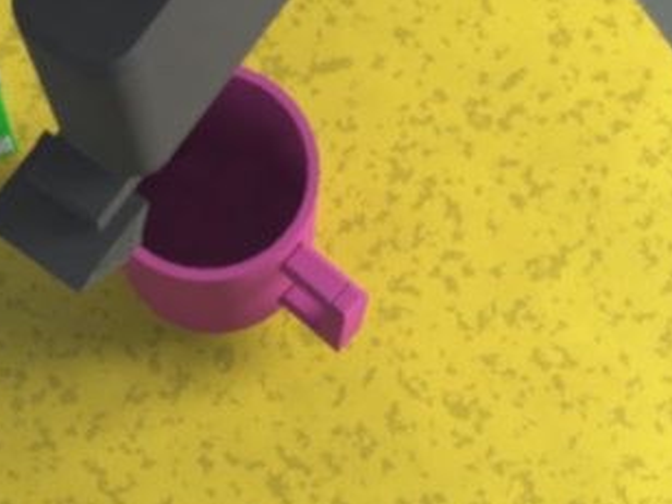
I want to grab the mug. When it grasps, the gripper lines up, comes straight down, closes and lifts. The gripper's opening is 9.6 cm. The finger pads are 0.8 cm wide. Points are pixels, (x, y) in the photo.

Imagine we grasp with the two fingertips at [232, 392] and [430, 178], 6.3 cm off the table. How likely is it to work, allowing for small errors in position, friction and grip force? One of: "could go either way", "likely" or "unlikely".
likely
